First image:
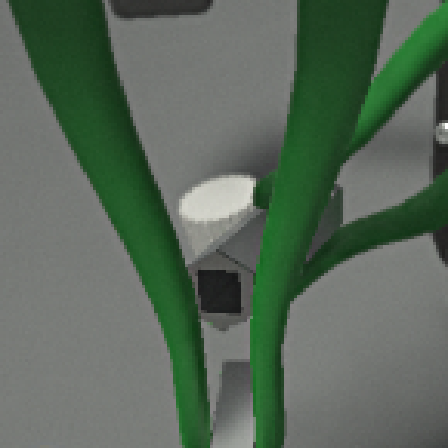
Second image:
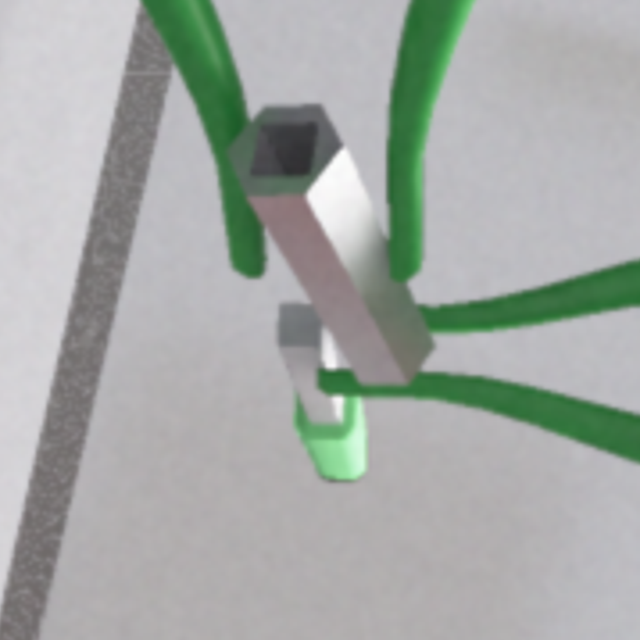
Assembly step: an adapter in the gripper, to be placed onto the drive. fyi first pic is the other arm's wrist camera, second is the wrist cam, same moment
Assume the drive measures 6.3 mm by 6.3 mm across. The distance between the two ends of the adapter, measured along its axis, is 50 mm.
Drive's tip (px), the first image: (245, 377)
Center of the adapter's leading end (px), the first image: (219, 291)
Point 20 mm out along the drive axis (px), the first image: (255, 303)
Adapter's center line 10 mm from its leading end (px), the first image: (241, 270)
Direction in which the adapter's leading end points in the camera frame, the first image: [-0.28, 0.43, -0.86]
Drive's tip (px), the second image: (300, 324)
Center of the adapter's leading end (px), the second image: (389, 346)
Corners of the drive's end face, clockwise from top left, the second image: (279, 302), (324, 303), (321, 347), (276, 346)
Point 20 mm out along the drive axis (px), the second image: (290, 292)
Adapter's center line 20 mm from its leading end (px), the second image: (354, 279)
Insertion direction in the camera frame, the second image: [-0.03, 0.27, 0.96]
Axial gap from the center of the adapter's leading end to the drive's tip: 4.3 mm
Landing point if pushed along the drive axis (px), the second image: (389, 352)
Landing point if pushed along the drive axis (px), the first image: (216, 308)
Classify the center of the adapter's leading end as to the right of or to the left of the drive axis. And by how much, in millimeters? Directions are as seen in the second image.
12.6 mm right
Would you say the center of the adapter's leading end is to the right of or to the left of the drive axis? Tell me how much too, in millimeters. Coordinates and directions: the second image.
12.6 mm right
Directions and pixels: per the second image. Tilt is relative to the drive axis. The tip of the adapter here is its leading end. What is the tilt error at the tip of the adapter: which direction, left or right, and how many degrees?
Right, 13.1°
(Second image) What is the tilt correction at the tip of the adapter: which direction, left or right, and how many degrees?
Left, 13.1°
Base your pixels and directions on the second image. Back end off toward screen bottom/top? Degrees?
Toward screen top, 14.2°
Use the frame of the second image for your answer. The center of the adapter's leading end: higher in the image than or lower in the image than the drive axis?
Lower
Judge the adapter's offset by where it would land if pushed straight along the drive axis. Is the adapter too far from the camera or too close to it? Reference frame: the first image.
Too close to the camera, by 11.9 mm.
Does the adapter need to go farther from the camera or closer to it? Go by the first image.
Farther from the camera, by 11.9 mm.
